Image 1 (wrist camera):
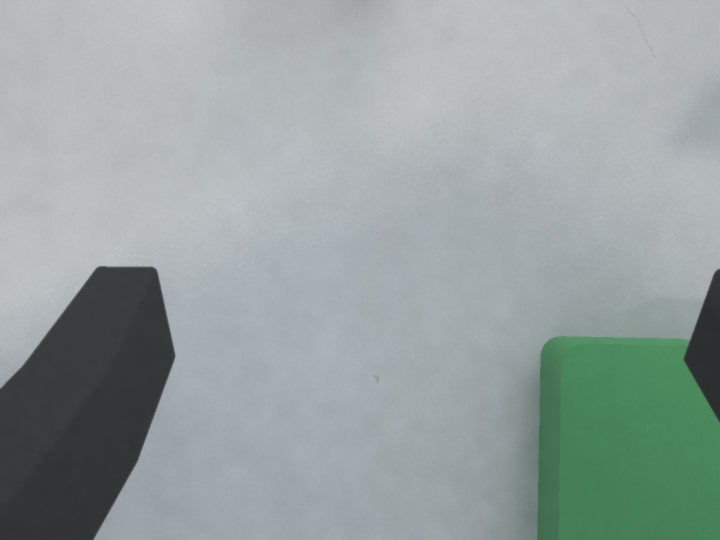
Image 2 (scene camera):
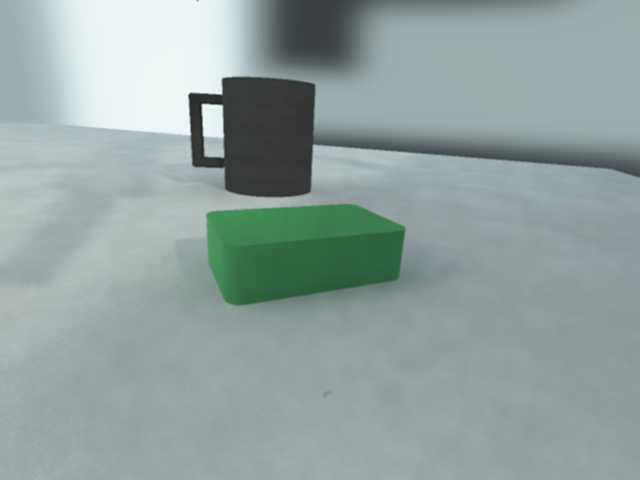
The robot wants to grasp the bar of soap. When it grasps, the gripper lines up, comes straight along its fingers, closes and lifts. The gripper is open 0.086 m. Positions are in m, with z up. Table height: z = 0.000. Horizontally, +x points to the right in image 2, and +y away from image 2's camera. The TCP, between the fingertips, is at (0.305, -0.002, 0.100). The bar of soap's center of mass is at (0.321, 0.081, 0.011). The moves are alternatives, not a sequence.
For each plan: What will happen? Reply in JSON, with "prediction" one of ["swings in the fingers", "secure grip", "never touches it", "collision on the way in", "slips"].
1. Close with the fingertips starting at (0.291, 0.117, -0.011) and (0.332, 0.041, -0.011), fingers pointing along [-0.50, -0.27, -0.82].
{"prediction": "collision on the way in"}
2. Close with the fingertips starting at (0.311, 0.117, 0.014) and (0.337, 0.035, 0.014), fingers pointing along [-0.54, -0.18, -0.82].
{"prediction": "secure grip"}
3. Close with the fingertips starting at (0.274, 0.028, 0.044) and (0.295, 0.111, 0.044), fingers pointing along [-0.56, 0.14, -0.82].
{"prediction": "never touches it"}
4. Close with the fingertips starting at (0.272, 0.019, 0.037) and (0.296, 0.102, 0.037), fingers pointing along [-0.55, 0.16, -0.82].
{"prediction": "never touches it"}
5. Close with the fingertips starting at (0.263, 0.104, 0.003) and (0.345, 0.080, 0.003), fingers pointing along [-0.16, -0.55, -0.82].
{"prediction": "collision on the way in"}
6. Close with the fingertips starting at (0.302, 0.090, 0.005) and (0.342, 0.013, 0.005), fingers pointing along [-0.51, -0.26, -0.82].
{"prediction": "collision on the way in"}
